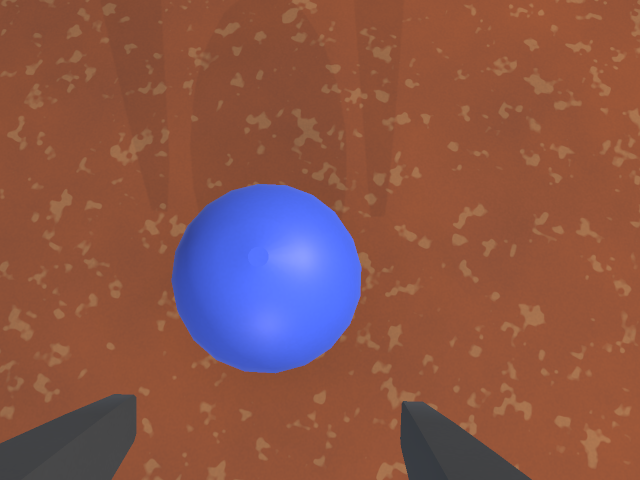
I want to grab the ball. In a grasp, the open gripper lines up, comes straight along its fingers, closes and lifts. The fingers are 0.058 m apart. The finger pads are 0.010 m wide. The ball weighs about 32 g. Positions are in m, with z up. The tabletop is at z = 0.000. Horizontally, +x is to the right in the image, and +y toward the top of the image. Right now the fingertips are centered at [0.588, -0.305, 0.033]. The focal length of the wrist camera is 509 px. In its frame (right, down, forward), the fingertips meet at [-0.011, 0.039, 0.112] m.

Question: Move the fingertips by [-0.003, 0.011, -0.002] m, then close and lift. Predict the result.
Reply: It slips out as the fingers close.
